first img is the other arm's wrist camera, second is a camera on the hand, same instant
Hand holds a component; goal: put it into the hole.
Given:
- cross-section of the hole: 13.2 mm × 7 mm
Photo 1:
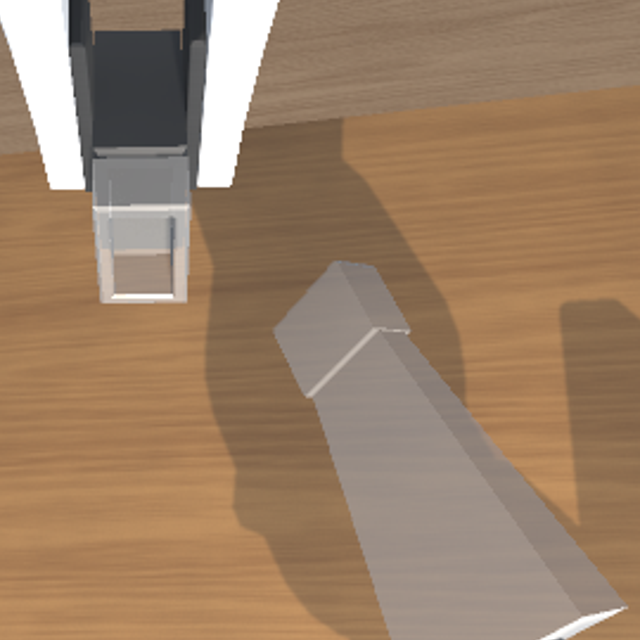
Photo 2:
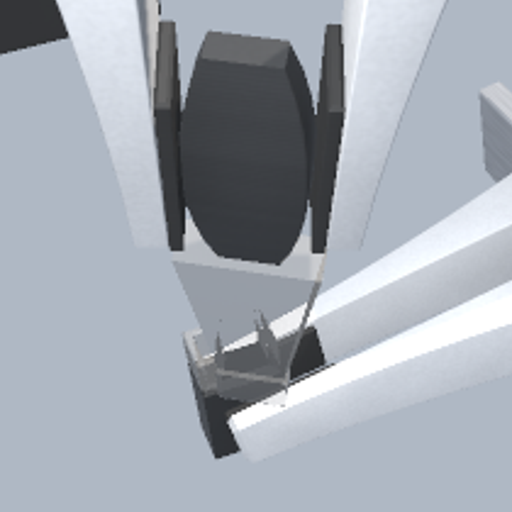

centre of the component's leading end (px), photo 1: (321, 297)
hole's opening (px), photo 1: (142, 260)
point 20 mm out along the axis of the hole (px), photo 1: (146, 410)
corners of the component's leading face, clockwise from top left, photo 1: (334, 260), (370, 265), (309, 331), (274, 328)
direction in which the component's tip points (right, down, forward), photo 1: [-0.33, -0.83, 0.45]
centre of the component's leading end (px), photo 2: (254, 388)
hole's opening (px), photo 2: (228, 336)
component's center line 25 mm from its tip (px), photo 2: (252, 317)
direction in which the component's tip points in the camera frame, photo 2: [0.01, 0.39, 0.92]
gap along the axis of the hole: 0.005 m
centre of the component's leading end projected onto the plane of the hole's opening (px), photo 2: (256, 406)
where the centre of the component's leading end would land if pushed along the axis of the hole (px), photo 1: (316, 263)
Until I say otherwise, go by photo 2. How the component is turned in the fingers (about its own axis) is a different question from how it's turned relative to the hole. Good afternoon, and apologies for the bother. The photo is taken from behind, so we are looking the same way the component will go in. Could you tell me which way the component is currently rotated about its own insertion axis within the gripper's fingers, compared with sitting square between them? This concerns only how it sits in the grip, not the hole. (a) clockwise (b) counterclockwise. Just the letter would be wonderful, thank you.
a
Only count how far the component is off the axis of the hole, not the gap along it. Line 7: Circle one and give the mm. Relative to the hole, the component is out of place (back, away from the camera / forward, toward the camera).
Forward, toward the camera, 20 mm
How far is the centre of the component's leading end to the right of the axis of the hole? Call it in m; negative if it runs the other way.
0.003
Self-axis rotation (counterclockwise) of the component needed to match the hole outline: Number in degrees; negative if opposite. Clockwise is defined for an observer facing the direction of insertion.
30
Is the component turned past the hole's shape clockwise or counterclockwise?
clockwise
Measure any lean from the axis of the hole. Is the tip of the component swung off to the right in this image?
No.
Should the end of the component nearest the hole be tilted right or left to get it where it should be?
right
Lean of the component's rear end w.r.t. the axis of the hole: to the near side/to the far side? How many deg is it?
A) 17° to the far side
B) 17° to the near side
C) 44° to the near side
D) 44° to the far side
B
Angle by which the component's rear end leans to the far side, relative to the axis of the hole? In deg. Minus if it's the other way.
-17
